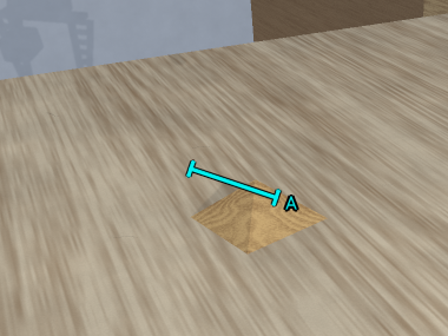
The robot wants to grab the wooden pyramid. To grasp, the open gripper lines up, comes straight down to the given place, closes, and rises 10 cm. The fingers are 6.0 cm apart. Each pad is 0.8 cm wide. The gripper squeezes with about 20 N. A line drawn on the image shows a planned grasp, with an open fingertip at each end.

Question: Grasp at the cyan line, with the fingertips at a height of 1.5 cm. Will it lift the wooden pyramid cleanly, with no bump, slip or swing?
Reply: No
